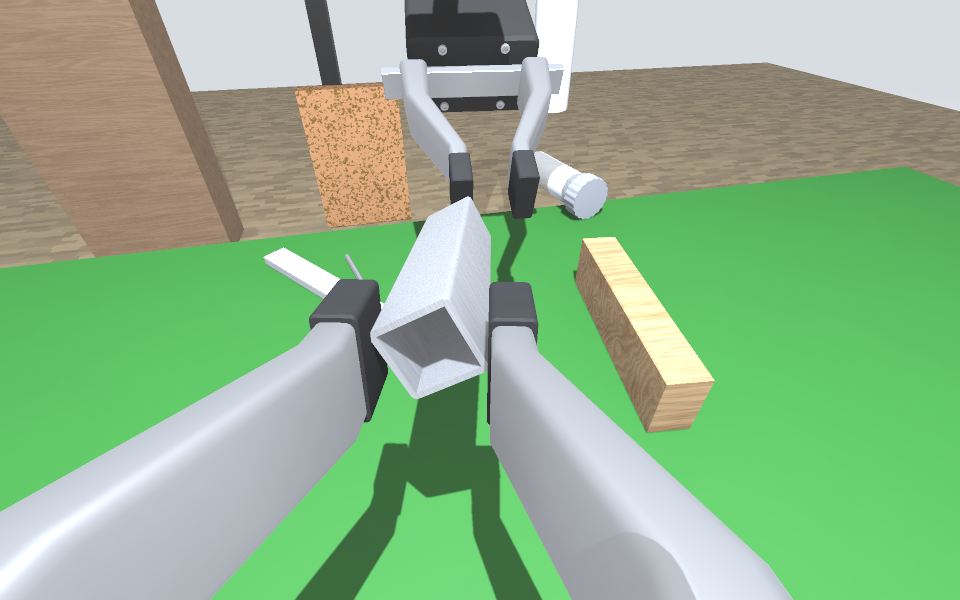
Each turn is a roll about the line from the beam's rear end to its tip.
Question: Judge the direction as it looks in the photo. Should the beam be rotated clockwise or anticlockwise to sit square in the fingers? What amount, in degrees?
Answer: 28° clockwise
